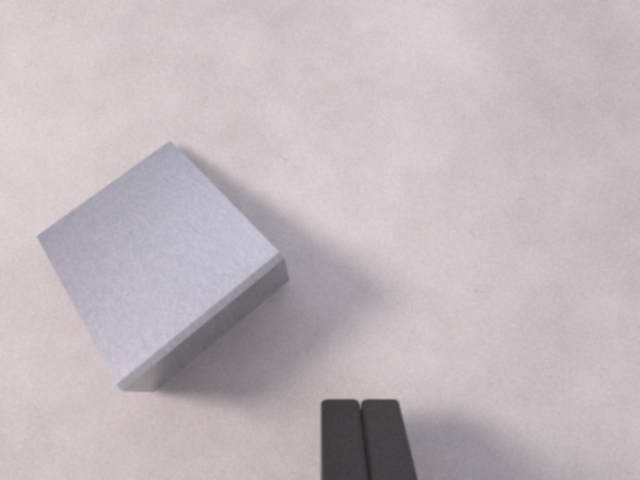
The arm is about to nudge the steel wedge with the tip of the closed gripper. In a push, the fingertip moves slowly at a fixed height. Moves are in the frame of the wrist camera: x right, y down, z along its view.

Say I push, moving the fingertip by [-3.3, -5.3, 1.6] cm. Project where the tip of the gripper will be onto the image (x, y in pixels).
[232, 214]

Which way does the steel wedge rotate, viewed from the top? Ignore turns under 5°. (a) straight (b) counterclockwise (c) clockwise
b
